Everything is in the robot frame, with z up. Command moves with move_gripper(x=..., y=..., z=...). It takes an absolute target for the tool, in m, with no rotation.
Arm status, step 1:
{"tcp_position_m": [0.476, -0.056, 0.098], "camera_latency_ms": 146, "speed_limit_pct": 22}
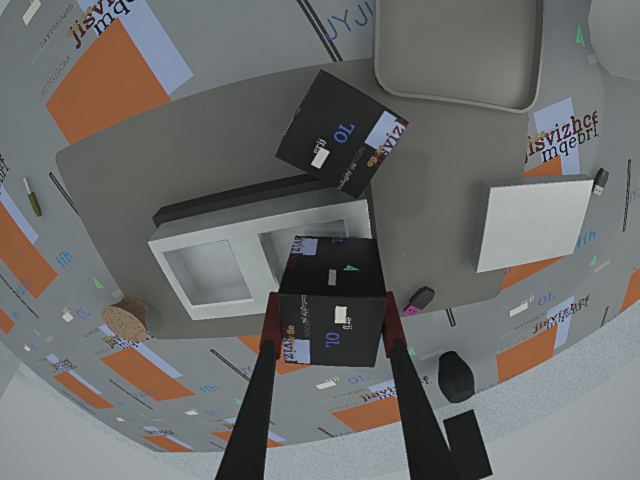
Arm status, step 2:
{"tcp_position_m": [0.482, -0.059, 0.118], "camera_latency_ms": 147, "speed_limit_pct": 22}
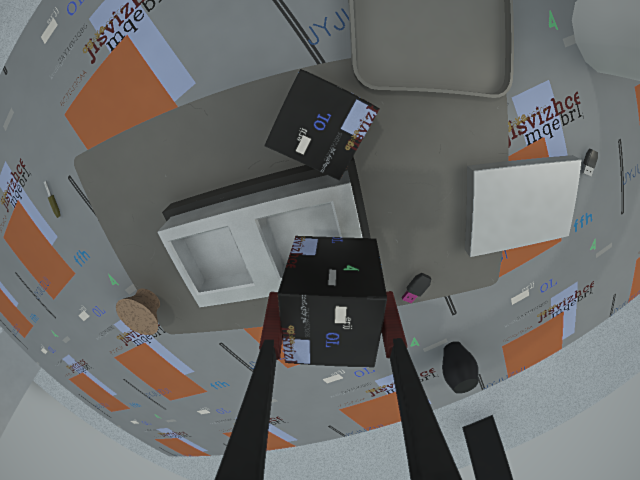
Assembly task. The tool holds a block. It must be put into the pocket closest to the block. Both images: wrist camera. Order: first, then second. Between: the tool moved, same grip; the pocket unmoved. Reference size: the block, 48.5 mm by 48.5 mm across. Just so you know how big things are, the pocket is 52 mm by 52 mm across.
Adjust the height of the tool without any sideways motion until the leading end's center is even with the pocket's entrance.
move_gripper(x=0.482, y=-0.059, z=0.091)

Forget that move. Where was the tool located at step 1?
[0.476, -0.056, 0.098]

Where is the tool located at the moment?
[0.482, -0.059, 0.118]
